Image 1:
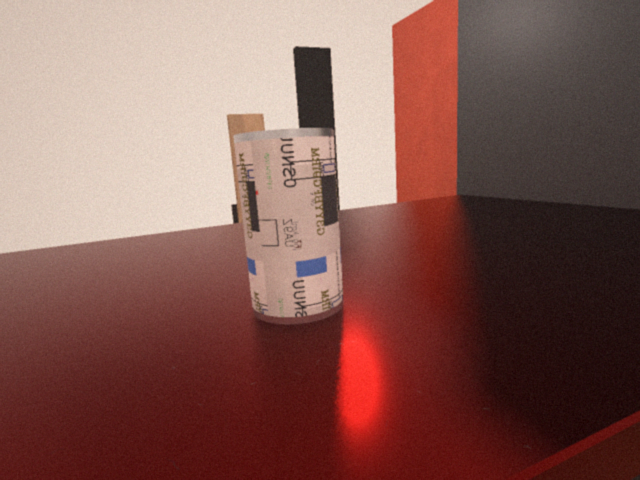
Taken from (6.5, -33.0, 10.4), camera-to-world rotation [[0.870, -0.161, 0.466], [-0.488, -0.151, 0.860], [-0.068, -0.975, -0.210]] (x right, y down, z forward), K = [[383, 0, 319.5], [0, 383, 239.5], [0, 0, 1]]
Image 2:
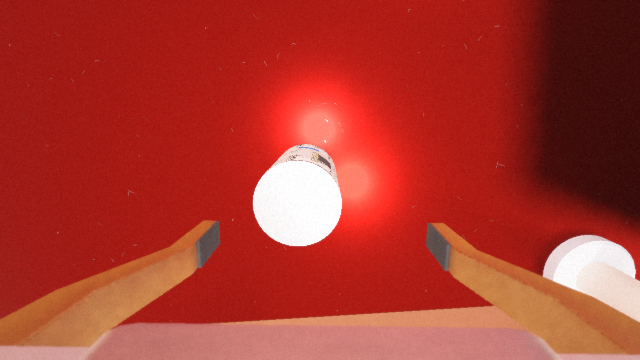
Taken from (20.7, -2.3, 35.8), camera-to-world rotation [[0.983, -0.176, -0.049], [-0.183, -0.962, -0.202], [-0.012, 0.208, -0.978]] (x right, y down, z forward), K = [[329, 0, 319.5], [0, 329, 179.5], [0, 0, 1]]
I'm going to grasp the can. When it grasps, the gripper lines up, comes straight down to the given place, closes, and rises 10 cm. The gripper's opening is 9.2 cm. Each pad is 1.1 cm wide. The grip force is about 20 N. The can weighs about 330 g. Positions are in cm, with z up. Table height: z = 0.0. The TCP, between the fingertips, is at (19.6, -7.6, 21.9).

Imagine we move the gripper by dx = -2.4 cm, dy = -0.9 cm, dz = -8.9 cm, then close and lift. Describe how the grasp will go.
The fingers miss it, and close on air.

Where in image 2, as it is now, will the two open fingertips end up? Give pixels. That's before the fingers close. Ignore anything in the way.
(228, 204) and (356, 206)

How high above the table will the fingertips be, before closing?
13.0 cm

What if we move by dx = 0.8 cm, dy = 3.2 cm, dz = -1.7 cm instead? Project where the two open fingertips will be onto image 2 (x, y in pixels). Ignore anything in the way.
(231, 152) and (425, 154)

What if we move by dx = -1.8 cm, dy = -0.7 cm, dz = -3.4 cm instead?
(210, 226) and (376, 228)

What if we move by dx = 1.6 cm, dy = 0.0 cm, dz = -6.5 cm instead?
(275, 190) and (420, 191)
